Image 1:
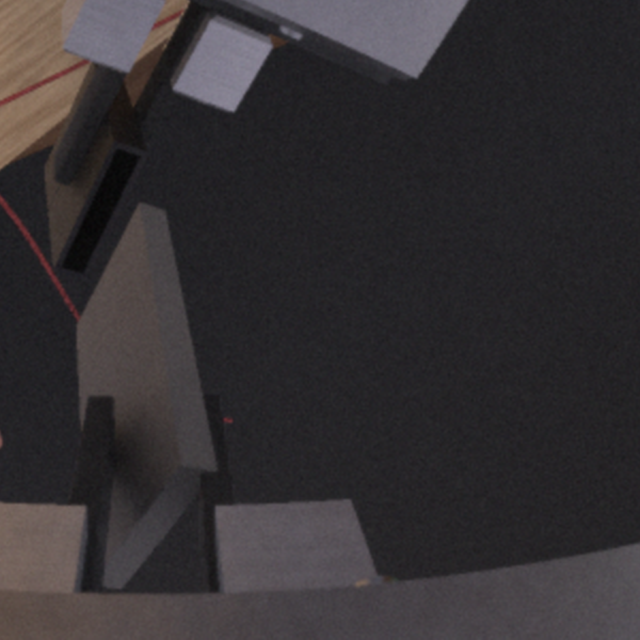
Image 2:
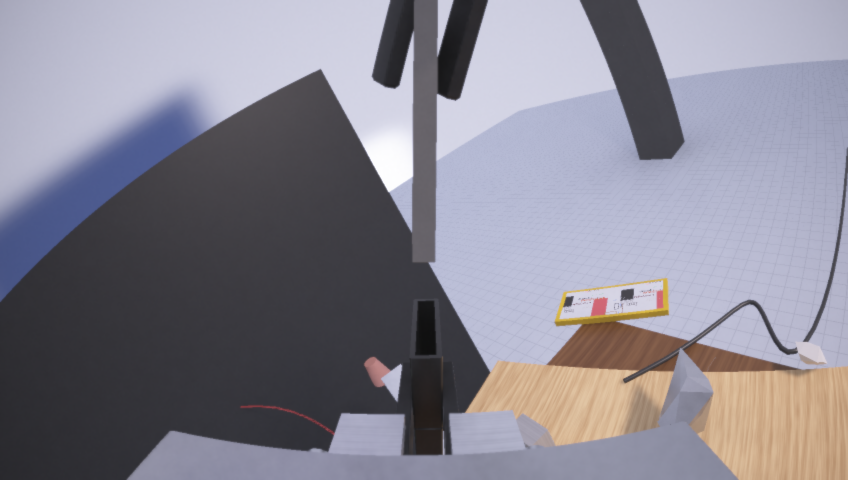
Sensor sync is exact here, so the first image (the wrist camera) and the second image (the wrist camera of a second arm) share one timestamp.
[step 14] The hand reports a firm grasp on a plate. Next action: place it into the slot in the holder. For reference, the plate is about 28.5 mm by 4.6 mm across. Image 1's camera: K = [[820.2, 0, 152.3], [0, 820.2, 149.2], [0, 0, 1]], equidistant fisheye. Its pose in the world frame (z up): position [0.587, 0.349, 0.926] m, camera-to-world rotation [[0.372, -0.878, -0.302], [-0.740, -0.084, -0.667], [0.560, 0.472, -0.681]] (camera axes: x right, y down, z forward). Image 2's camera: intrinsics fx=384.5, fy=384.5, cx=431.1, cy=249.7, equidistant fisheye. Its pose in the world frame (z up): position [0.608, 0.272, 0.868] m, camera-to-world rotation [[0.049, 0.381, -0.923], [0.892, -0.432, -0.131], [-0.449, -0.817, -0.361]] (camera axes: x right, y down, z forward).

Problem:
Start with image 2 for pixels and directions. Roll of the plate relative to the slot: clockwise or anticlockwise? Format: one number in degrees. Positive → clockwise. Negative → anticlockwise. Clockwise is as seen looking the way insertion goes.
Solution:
-1
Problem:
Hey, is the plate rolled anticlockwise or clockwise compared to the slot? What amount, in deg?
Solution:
anticlockwise, 1 degree
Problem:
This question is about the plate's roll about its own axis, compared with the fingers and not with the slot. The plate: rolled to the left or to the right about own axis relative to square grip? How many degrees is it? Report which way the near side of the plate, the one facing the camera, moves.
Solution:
left, 25 degrees
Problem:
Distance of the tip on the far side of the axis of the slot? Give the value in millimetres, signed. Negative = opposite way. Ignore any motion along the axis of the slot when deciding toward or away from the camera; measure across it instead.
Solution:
-2.4
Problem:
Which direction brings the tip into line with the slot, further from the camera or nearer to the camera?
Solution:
further
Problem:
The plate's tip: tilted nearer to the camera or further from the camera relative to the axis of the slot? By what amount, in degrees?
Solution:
nearer, 4 degrees
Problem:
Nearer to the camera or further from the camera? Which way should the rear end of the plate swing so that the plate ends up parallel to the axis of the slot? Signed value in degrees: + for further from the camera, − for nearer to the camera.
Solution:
-4
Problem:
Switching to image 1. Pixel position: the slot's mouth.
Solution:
(99, 213)
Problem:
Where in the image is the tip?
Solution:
(118, 270)
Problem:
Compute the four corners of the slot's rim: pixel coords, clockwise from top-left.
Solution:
(117, 148), (141, 156), (83, 274), (60, 267)
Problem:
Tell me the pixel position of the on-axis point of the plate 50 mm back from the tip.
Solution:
(145, 512)
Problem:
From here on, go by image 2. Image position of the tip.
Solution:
(423, 245)
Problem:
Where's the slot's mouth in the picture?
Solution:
(426, 324)
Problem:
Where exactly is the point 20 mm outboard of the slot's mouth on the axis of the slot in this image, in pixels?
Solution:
(423, 252)
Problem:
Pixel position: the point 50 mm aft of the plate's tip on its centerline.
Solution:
(424, 31)
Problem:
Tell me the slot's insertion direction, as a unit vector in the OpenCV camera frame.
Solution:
[0.02, 0.95, 0.31]
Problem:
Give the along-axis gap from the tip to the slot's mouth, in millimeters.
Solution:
22.4 mm
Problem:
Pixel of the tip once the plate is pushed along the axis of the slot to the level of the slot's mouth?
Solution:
(425, 329)
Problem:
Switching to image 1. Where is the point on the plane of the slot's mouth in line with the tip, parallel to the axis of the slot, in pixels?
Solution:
(104, 204)
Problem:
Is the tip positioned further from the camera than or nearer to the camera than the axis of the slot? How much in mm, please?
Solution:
nearer, 2.0 mm
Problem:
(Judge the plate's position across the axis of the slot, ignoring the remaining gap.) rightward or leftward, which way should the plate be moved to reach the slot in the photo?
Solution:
leftward
